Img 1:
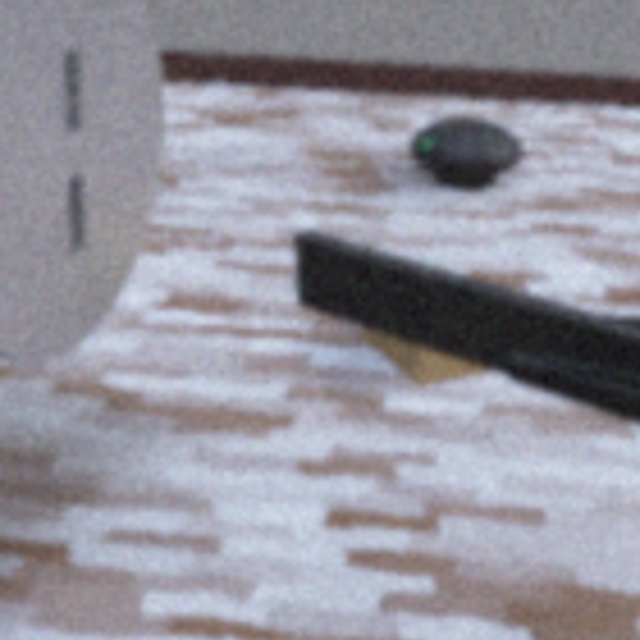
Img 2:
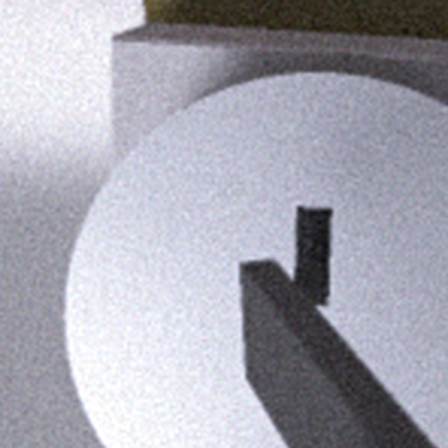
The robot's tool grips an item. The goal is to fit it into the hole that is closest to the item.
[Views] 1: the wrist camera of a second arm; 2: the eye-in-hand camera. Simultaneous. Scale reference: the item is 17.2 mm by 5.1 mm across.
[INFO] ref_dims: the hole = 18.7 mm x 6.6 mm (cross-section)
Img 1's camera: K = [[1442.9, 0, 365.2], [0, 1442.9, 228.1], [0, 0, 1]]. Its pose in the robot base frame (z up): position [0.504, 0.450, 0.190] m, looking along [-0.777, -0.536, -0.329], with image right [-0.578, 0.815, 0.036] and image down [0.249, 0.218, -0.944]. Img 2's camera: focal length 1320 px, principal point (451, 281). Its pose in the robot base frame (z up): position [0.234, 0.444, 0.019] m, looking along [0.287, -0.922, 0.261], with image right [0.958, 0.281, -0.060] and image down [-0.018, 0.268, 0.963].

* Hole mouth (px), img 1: (76, 214)
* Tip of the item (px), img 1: (302, 267)
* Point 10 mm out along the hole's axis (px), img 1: (114, 220)
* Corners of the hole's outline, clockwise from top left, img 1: (68, 180), (82, 172), (85, 247), (70, 256)
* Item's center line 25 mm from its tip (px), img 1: (388, 294)
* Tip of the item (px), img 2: (259, 318)
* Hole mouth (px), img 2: (312, 256)
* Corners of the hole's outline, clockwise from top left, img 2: (296, 206), (332, 208), (328, 306), (293, 304)
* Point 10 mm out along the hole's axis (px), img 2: (307, 270)
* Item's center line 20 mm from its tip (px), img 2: (293, 366)
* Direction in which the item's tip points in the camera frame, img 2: [-0.35, -0.28, 0.89]
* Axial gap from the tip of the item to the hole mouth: 56.1 mm
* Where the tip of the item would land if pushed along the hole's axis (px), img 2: (298, 228)
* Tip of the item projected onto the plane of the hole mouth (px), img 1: (83, 231)
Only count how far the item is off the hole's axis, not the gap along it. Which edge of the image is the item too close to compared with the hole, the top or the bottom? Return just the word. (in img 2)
top
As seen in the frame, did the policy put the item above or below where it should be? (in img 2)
Above
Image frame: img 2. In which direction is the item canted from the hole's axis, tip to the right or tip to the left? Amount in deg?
20° left
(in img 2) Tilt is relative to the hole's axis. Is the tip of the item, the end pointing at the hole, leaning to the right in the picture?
No
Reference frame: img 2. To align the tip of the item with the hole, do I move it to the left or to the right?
Right
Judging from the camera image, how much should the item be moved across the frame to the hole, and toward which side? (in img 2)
2.4 mm toward the right
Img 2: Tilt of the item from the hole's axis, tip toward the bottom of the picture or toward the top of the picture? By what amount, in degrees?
2° up
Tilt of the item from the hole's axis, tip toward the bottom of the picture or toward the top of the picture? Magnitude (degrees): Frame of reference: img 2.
2° up
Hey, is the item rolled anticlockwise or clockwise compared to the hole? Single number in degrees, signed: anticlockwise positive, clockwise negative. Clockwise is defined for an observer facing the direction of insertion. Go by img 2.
4
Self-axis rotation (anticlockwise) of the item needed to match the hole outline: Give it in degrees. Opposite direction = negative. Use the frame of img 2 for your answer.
-4
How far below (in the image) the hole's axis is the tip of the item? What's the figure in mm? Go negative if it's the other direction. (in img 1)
3.7
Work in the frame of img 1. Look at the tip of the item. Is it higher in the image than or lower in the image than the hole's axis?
Lower
